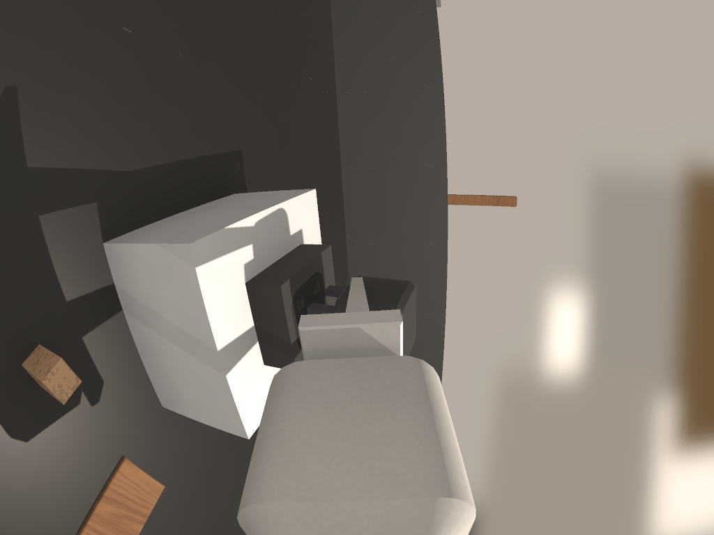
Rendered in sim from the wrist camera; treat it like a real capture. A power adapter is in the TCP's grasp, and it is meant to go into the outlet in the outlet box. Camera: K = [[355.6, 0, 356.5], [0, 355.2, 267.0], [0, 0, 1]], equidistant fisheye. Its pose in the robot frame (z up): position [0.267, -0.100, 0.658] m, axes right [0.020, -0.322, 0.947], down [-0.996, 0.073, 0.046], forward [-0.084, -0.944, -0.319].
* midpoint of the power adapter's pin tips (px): (320, 313)
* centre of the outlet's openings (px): (311, 310)
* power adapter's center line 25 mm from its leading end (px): (360, 319)
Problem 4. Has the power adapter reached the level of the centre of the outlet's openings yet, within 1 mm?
no
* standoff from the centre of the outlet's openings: 7 mm
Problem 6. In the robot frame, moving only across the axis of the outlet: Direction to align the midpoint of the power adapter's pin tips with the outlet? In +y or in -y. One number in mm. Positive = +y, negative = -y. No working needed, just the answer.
-2
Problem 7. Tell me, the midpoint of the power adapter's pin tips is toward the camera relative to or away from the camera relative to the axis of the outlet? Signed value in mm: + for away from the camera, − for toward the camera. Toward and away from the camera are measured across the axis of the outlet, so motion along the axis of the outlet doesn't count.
-2
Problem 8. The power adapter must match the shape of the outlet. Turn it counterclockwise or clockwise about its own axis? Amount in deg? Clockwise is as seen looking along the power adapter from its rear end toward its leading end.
2 degrees clockwise
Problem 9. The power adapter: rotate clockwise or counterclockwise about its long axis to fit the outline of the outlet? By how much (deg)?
2 degrees clockwise
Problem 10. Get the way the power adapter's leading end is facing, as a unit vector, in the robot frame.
[0.04, -0.04, -1.00]
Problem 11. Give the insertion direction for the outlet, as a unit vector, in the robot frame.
[0.00, 0.00, -1.00]
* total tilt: 3 degrees
